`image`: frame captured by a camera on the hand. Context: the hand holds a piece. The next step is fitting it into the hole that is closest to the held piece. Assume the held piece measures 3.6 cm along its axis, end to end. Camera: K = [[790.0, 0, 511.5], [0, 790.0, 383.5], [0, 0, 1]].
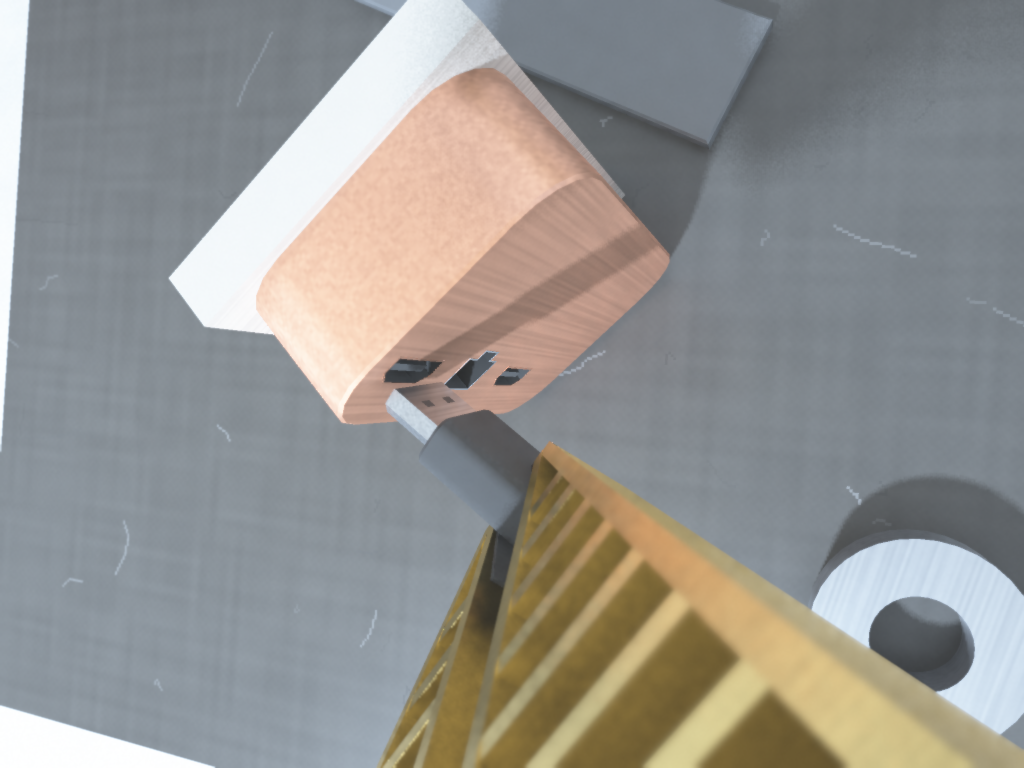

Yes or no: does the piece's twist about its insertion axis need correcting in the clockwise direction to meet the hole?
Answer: Yes

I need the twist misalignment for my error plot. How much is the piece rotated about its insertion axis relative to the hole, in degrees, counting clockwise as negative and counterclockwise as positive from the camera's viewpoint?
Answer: 6°

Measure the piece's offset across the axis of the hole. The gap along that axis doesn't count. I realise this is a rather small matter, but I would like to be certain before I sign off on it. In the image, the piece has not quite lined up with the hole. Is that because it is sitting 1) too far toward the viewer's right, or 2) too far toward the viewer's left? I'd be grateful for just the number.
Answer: 2

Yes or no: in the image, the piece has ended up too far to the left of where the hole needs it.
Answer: Yes

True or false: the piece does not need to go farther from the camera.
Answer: True

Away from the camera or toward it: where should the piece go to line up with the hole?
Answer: Toward it

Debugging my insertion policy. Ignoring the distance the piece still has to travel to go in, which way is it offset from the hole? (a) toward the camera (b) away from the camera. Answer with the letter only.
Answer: b

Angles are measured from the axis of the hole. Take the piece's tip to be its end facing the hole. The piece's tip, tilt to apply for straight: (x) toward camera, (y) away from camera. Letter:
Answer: x

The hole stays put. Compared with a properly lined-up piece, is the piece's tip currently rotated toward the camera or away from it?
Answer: The tip is rotated 4° away from the camera.

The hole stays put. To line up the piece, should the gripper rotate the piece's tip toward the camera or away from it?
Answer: Rotate the tip 4° toward the camera.

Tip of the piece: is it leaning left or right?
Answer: Left.

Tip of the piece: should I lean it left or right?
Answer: Right.

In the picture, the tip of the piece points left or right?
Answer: left
